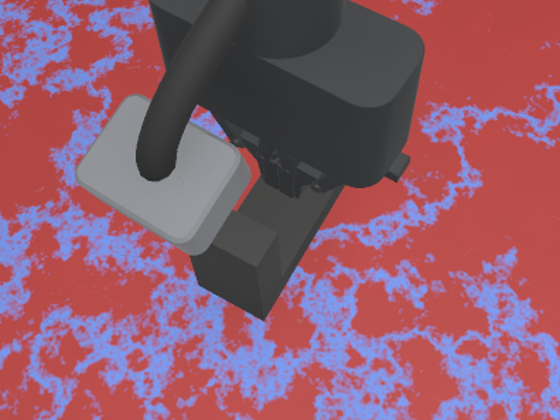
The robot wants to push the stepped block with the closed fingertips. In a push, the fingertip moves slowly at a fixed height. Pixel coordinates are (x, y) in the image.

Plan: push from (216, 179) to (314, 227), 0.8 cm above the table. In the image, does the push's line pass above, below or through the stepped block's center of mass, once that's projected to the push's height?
Above it

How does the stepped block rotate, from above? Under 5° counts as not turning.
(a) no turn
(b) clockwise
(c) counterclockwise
b
